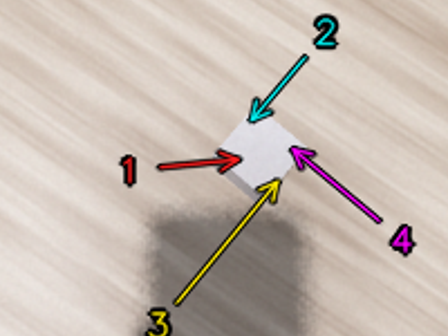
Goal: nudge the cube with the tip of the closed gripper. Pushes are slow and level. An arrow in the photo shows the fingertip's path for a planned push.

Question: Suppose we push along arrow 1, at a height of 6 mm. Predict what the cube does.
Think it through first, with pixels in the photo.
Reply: The push goes from (160, 167) to (238, 159).
In the photo, it goes mostly right.
The center of mass is at (257, 156).
The push's line passes through the center of mass.
Pushing right, through the center of mass, slides it with almost no turn.
Answer: It slides along with almost no turn.
